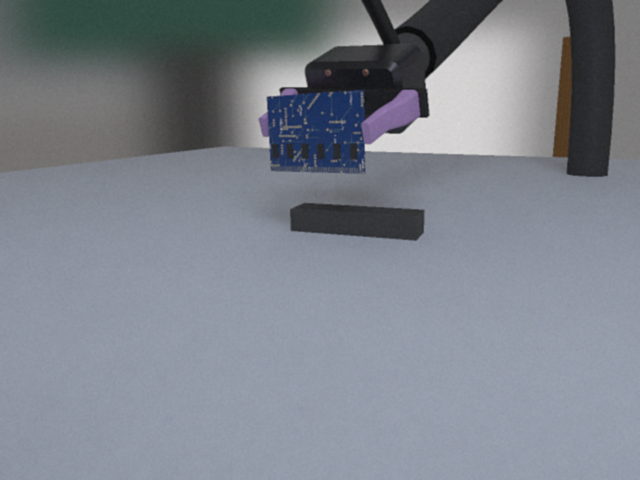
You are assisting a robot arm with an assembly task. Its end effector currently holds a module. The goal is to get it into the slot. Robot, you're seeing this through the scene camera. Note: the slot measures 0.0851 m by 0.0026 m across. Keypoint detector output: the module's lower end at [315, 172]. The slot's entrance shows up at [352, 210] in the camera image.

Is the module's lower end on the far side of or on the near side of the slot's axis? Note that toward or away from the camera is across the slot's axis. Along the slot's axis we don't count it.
Near side
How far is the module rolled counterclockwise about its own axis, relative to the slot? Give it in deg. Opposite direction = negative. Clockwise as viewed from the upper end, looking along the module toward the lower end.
-13
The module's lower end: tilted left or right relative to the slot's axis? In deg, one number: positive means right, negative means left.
+2
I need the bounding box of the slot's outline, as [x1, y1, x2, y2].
[302, 207, 405, 214]
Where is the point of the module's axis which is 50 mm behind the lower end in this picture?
[312, 103]
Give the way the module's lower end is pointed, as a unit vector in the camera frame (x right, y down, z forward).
[0.04, 0.97, 0.22]
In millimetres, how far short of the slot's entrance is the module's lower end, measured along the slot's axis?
31.5 mm
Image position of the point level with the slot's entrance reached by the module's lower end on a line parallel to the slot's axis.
[316, 213]
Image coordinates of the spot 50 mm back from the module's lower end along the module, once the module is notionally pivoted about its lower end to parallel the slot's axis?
[315, 103]
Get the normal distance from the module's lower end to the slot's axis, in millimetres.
30.9 mm
